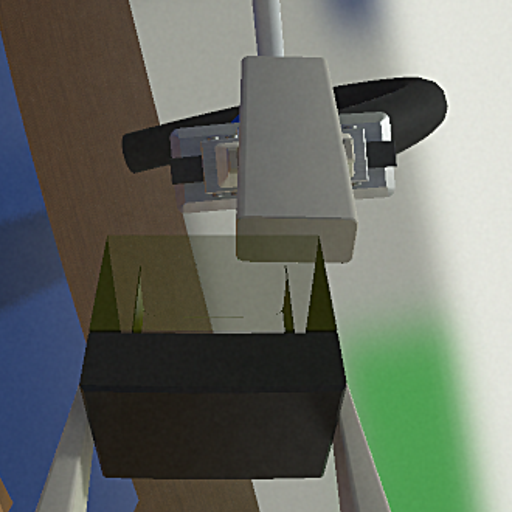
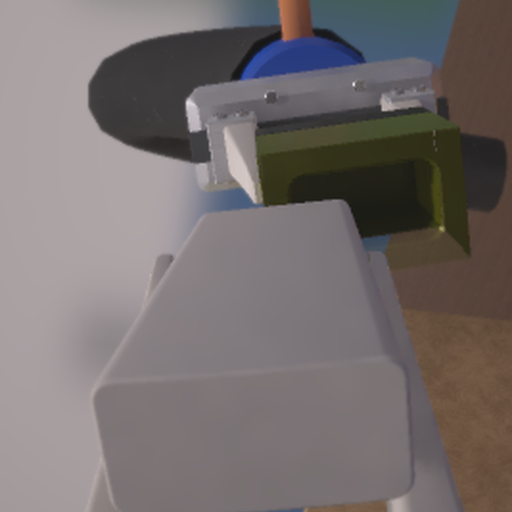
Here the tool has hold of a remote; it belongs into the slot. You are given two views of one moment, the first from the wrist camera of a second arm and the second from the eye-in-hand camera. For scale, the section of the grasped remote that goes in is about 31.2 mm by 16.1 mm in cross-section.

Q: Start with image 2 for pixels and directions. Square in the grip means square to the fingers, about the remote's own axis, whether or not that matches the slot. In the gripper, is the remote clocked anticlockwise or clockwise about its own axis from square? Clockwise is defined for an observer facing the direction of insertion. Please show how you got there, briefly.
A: Across its tip, its midline runs from (204, 251) to (350, 236)
Square in the fingers, that would run from (204, 244) to (350, 243)
So it's rolled about 6° anticlockwise
Final answer: anticlockwise
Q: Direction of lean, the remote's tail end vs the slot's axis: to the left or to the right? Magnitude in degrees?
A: 2° left
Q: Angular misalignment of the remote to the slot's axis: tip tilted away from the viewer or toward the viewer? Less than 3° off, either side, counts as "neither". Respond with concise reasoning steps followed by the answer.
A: Tip at (277, 243)
50 mm back along its center line: (268, 319)
If it were straight, that would be at (288, 339)
The difference has a component of 24.3 px toward the viewer
At about 6.32 px/mm, that's 24.3 / 6.32 = 3.8 mm
Its tail end leans asin(3.8 / 50) = 4° that way, so its tip points away from the viewer
Final answer: away
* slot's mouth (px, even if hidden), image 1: (213, 286)
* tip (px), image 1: (296, 241)
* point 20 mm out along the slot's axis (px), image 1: (213, 234)
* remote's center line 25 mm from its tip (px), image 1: (292, 182)
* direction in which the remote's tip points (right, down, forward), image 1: [-0.05, 0.71, -0.70]
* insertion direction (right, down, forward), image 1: [0.00, 0.67, -0.75]
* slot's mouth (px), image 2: (367, 209)
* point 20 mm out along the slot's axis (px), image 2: (381, 232)
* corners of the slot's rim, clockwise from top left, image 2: (288, 179), (435, 158), (443, 237), (299, 258)
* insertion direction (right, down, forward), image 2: [-0.03, -0.16, 0.99]
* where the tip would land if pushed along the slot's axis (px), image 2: (274, 222)
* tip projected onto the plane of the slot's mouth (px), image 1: (303, 286)
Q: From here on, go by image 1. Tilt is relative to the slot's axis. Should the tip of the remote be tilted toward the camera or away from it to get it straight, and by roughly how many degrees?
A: Toward the camera, 4°
